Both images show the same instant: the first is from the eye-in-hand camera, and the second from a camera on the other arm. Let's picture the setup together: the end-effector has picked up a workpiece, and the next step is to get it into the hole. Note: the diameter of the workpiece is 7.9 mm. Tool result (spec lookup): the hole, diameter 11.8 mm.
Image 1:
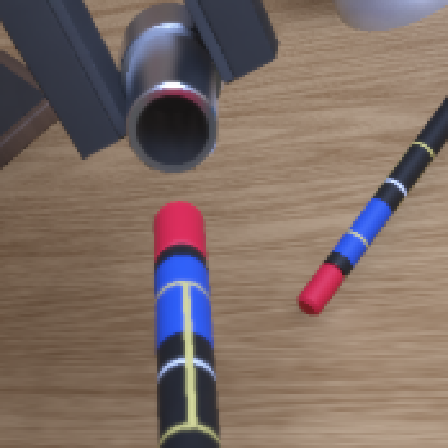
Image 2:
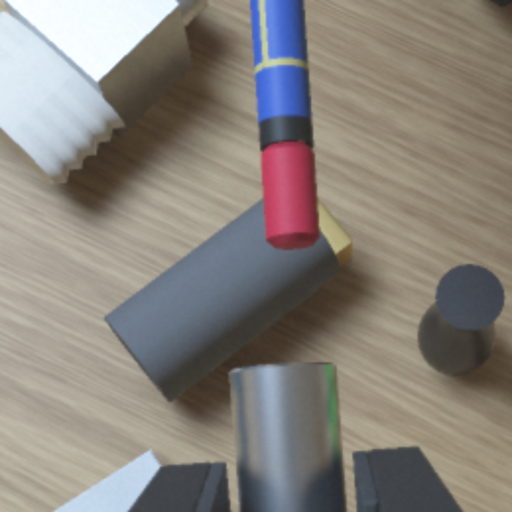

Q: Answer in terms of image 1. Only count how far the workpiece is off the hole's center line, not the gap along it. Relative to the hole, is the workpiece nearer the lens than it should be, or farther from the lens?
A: Farther
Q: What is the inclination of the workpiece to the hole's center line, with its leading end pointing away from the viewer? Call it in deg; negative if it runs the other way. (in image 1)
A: -2
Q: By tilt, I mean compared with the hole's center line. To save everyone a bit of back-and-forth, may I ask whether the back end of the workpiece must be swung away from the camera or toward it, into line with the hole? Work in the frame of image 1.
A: Toward
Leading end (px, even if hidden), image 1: (179, 221)
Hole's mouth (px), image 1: (172, 130)
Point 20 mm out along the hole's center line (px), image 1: (173, 183)
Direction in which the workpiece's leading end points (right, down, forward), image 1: [-0.05, -0.67, 0.74]
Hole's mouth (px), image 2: (282, 367)
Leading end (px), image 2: (293, 245)
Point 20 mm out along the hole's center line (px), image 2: (272, 224)
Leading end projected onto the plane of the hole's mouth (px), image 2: (302, 368)
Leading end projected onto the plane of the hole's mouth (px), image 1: (177, 173)
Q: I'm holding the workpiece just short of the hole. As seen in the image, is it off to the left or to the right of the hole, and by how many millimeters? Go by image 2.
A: To the right, 2.9 mm
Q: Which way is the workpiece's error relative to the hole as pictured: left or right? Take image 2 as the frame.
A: Right
